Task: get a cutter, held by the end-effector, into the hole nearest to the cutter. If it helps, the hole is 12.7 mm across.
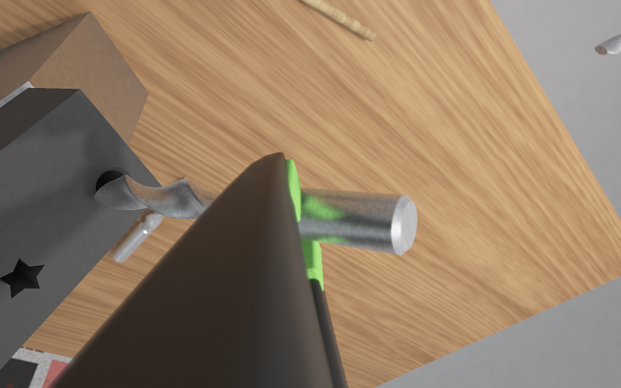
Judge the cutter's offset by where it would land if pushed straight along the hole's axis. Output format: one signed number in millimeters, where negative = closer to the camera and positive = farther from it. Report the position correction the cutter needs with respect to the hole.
5
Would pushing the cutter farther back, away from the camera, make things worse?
No
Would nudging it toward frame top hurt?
No
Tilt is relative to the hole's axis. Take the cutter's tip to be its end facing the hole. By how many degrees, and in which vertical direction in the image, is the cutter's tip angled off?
5° down
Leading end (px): (109, 190)
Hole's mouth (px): (114, 187)
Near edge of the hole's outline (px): (98, 182)
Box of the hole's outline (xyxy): [97, 170, 130, 203]
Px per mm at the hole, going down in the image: 2.7
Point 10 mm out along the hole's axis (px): (129, 191)
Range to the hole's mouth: 16.5 cm
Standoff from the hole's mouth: 6 mm
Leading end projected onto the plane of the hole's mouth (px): (101, 188)
